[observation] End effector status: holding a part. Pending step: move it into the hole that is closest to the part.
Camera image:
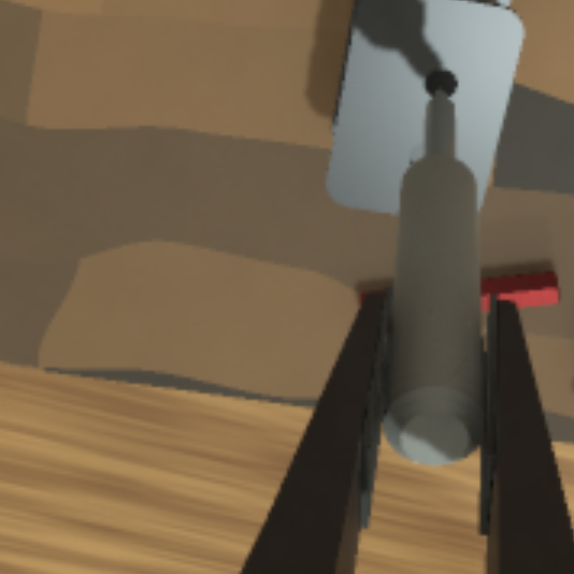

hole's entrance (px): (441, 84)
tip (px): (440, 90)
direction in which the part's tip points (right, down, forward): [-0.03, -0.49, 0.87]
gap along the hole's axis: 3.0 mm
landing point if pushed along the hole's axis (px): (439, 84)
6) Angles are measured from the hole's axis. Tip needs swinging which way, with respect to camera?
Away from the camera.
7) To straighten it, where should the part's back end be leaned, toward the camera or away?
It should be leaned toward the camera.
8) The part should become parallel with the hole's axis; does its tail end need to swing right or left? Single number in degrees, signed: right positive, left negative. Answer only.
3
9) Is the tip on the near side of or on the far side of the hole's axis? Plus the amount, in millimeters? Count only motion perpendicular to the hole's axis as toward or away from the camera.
near side, 0.1 mm
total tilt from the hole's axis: 3 degrees
